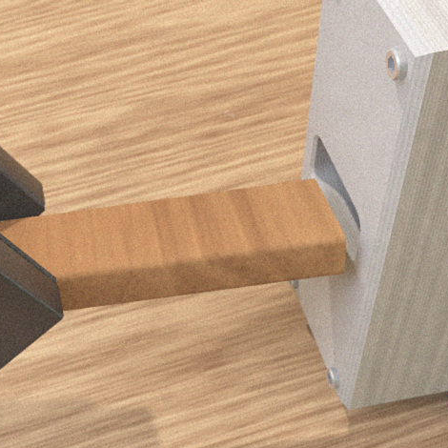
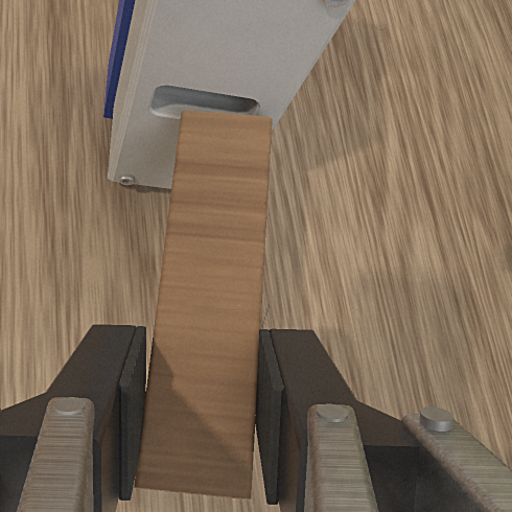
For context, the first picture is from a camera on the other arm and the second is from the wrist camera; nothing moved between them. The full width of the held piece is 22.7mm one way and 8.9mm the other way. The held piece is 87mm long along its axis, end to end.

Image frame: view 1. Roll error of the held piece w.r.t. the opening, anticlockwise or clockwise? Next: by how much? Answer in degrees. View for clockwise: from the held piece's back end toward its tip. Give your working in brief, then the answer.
Across its tip, its midline runs from (327, 242) to (329, 204)
Matched to the opening, that would run from (326, 239) to (330, 208)
So it's rolled about 14° anticlockwise
Answer: Anticlockwise, 14 deg

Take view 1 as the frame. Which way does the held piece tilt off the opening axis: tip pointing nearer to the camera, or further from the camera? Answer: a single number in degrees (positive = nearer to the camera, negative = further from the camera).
3

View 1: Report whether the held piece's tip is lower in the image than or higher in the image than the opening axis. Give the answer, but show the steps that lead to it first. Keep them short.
Tip at (328, 224), opening at (333, 196)
Gap along the axis ≈ 3.0 mm
Pushed straight in, it lands at (343, 221)
Its miss has a component of 26.2 px toward the bottom of the picture
Scale that way ≈ 5.06 px/mm
Offset = 26.2 / 5.06 = 5.2 mm
Answer: Lower

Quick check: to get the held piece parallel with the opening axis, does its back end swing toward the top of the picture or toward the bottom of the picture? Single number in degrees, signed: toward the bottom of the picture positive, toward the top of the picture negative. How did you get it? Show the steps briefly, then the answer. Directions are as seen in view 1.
Tip at (328, 224)
50 mm back along its center line: (75, 258)
If it were straight, that would be at (76, 270)
The difference has a component of 11.5 px toward the top of the picture
At about 5.13 px/mm, that's 11.5 / 5.13 = 2.2 mm
Its back end leans asin(2.2 / 50) = 3° that way, so its tip points toward the bottom of the picture
Answer: 3

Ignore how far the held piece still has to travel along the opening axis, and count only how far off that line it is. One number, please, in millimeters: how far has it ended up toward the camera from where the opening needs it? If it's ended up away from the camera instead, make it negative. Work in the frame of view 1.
+3.3 mm

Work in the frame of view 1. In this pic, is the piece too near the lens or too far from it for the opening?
Too near
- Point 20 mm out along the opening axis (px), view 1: (235, 214)
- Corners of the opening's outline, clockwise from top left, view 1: (315, 131), (361, 221), (352, 264), (310, 174)
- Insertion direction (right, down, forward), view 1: [0.98, -0.18, 0.04]
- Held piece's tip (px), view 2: (226, 123)
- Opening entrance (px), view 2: (203, 107)
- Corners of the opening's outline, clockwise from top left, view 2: (157, 85), (260, 101), (245, 127), (149, 113)
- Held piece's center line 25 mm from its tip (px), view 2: (217, 212)
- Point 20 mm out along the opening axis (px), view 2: (202, 177)
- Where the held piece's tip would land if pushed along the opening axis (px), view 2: (226, 113)

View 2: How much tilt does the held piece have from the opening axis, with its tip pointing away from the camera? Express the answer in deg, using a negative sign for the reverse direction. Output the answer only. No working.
0
